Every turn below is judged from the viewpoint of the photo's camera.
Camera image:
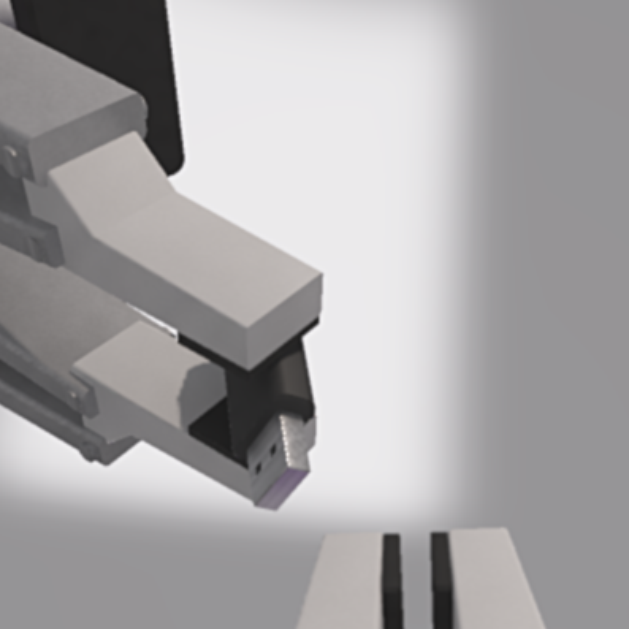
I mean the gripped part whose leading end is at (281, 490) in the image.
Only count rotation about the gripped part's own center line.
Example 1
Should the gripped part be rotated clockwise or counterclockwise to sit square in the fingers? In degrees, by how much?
counterclockwise, 28 degrees
